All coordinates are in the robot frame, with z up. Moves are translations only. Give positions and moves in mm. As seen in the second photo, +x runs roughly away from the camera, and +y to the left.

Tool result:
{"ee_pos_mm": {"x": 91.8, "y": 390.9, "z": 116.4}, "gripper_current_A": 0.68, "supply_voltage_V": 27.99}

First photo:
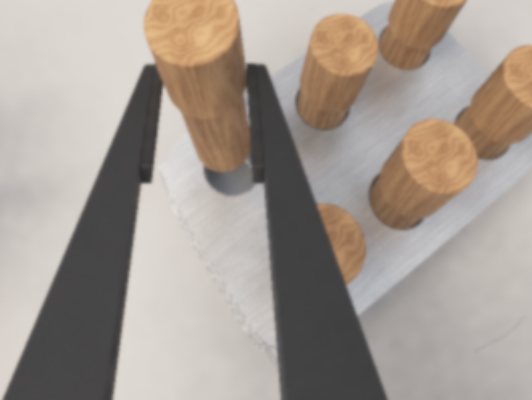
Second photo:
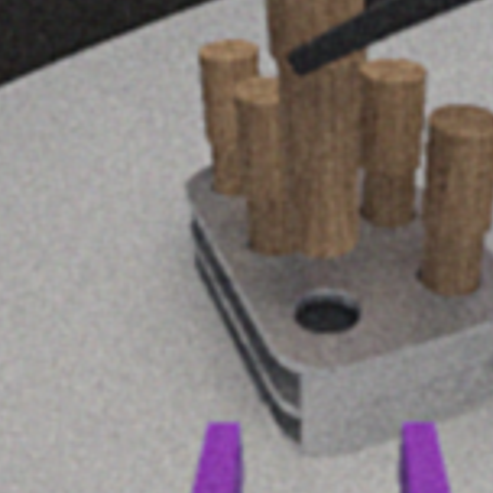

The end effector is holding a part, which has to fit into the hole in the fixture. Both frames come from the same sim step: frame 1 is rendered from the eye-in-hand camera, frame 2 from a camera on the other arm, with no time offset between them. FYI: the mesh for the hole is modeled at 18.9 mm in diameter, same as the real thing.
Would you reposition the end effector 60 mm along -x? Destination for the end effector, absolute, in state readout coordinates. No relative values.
{"x": 31.8, "y": 390.9, "z": 116.4}

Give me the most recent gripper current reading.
0.68 A
